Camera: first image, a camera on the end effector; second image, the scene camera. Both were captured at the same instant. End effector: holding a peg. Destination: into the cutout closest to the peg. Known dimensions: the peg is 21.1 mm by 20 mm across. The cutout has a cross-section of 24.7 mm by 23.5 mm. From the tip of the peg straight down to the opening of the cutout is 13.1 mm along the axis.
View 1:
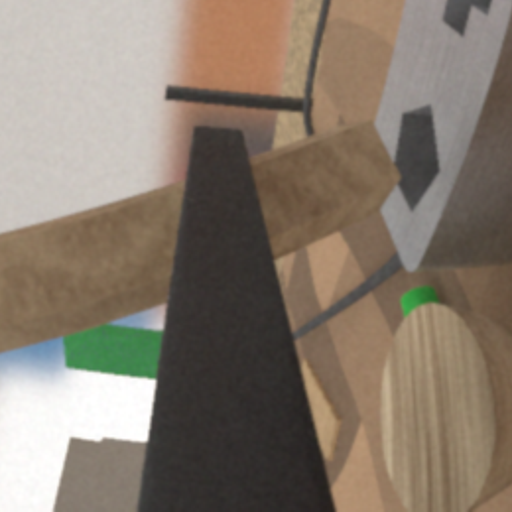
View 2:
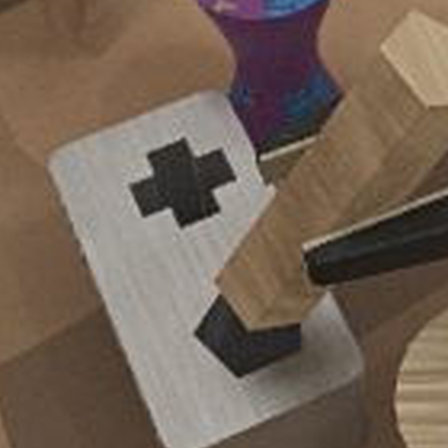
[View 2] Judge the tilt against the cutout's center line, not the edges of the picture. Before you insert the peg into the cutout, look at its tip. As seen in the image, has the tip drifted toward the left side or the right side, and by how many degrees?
The left side, 27 degrees
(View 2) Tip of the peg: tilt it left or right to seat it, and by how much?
Right by 27°
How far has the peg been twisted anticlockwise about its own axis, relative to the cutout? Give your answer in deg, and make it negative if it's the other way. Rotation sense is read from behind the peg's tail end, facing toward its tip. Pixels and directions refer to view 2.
-2
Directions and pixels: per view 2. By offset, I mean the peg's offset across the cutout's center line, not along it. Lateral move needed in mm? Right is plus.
-3.8 mm
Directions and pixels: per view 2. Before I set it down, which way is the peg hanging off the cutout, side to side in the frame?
Right
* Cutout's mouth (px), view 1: [414, 155]
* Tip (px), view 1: [365, 163]
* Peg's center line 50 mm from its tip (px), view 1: [138, 250]
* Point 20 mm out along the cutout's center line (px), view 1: [330, 150]
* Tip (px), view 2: [262, 288]
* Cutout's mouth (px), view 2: [251, 325]
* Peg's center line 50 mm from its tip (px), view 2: [360, 160]
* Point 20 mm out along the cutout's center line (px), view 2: [241, 278]
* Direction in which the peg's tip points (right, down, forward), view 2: [-0.41, 0.59, 0.70]
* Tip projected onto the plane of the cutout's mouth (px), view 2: [268, 318]
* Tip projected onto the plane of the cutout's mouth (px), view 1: [420, 165]
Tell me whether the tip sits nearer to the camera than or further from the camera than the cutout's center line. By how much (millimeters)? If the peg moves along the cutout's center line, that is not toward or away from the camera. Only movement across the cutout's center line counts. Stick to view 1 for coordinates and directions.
Nearer, 3.2 mm
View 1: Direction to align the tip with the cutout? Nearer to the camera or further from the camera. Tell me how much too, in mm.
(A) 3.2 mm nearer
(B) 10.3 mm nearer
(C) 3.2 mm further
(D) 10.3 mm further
C
